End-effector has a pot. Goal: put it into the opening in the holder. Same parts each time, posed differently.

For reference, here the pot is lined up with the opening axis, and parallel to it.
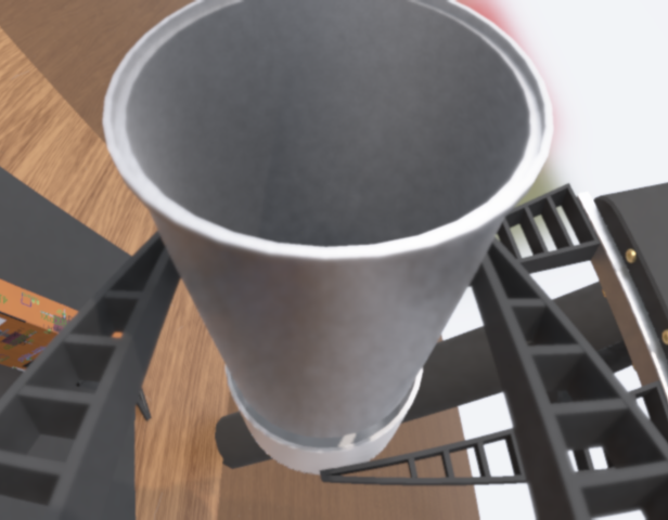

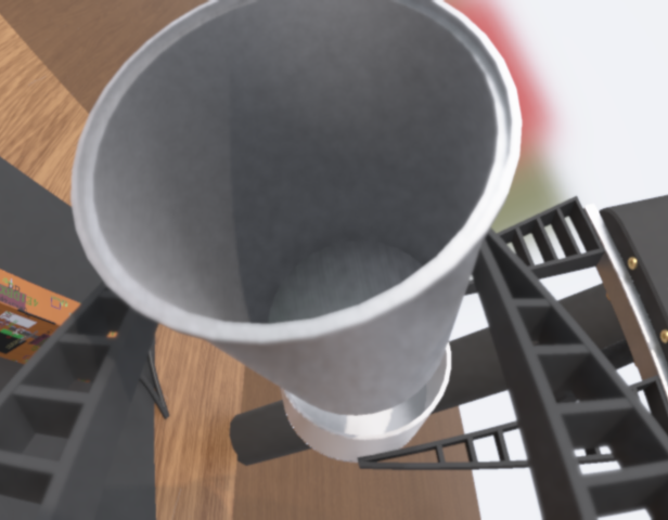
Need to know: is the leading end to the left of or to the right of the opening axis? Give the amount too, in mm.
4.1 mm left

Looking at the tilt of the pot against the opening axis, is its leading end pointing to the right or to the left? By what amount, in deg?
8° right

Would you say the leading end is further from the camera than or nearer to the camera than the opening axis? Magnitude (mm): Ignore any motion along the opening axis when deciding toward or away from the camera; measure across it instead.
1.4 mm nearer
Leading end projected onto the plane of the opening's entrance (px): (351, 354)
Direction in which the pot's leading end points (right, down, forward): [0.19, 0.41, 0.89]
